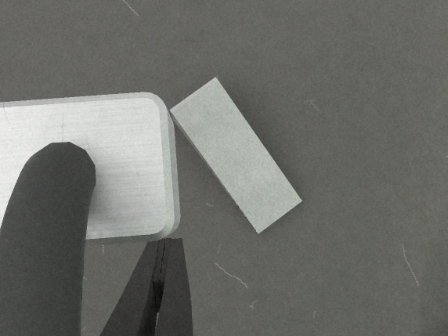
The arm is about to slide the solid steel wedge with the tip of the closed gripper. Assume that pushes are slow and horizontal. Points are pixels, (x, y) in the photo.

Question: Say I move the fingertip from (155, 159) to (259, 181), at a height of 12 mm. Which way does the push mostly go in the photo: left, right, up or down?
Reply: right

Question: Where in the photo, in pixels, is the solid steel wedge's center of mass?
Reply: (225, 142)

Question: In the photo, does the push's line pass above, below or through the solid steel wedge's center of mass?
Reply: Below it

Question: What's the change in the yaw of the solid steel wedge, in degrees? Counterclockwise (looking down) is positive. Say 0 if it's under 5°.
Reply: 19
